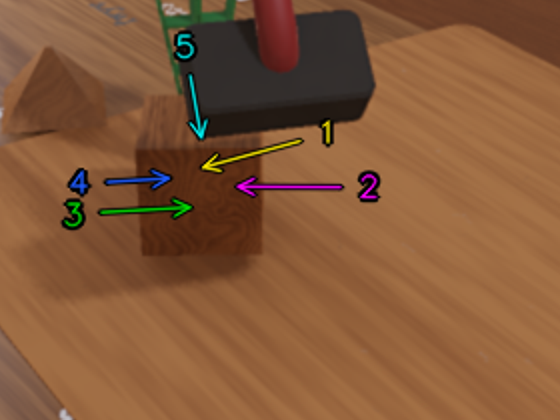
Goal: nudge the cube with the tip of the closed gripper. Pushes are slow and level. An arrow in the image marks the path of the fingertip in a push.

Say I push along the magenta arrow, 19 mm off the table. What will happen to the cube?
It slides along with almost no turn.
